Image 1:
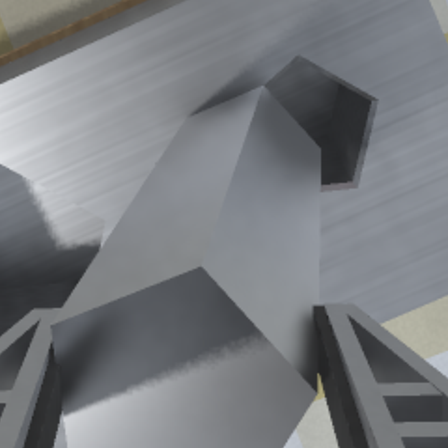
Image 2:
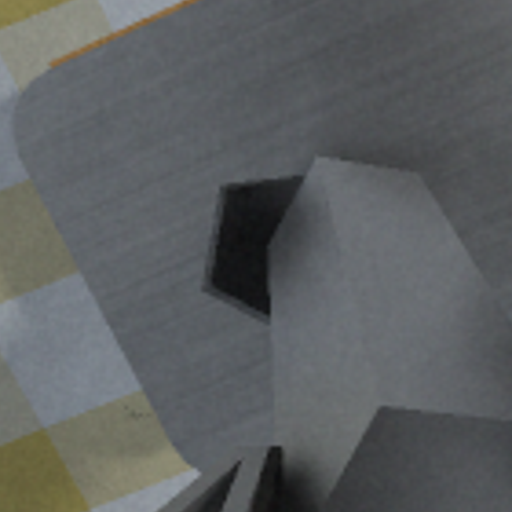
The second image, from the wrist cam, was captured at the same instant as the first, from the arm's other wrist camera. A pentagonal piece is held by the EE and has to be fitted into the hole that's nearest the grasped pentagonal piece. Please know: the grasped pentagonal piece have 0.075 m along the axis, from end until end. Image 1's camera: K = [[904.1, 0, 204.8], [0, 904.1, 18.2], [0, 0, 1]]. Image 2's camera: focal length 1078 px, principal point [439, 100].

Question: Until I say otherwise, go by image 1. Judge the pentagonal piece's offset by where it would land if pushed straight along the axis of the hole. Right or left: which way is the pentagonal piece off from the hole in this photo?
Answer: It's off to the left.
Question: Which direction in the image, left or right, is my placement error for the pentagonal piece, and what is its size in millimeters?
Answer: Left, 10.2 mm
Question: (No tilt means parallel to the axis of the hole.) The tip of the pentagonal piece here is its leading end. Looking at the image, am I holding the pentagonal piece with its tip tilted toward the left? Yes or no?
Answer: No
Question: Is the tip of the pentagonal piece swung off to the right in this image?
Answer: Yes.
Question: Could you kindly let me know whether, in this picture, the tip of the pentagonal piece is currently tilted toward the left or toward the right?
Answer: The tip is tilted toward the right.
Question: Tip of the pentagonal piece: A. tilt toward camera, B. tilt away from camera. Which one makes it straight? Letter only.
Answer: A
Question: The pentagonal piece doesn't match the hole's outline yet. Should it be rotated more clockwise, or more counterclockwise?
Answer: It should be rotated more counterclockwise.
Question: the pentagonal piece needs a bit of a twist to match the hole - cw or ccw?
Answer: ccw
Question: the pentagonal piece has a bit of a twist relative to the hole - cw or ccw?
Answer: cw
